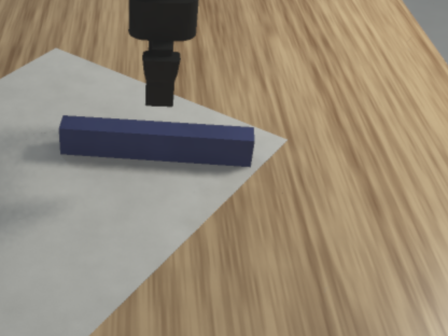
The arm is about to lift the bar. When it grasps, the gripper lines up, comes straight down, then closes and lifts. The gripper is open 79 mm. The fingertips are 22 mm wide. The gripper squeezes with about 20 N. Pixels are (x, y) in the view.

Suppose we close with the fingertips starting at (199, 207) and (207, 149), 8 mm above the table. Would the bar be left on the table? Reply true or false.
true
